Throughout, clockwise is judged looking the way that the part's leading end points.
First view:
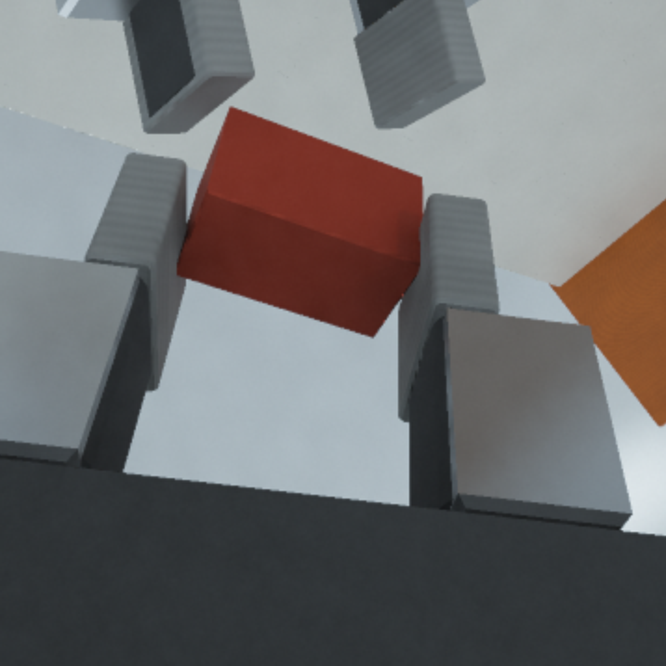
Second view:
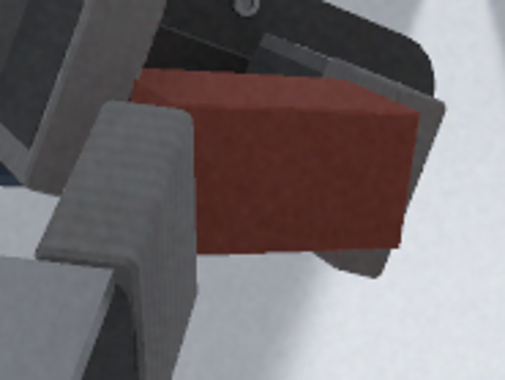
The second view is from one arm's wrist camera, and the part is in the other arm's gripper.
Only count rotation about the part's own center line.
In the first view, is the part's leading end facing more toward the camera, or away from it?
away
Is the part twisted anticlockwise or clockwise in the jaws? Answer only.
clockwise
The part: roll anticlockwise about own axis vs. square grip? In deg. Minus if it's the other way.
-15
